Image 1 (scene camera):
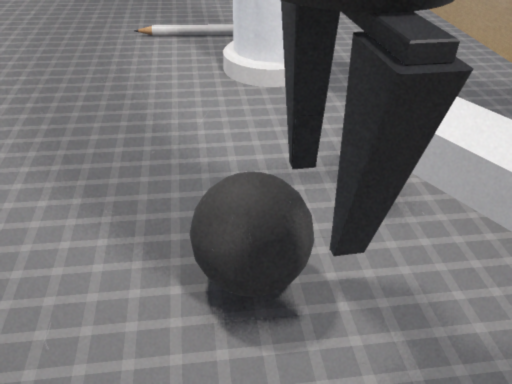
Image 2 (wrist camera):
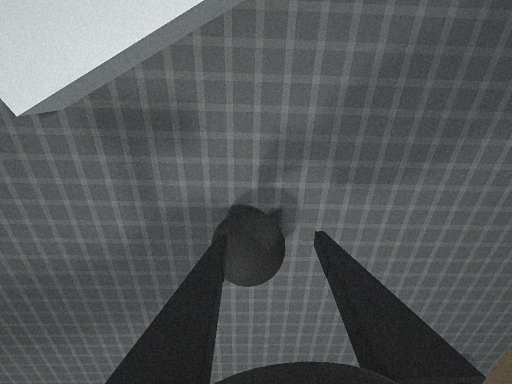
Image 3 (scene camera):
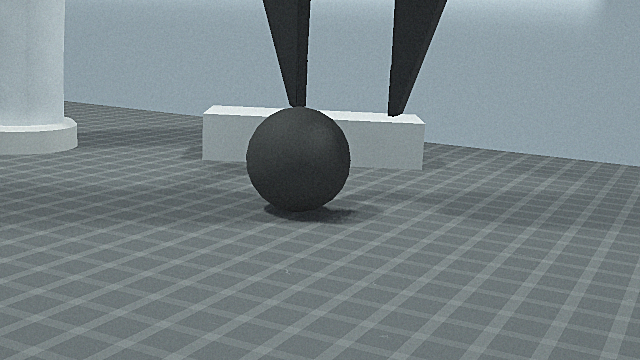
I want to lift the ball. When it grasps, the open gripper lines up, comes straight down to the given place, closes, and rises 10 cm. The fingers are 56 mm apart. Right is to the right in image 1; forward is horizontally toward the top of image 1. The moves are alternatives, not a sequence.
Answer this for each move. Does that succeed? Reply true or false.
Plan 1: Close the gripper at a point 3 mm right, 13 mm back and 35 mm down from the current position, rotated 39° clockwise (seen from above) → false
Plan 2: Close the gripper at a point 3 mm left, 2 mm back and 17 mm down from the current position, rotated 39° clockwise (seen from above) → false
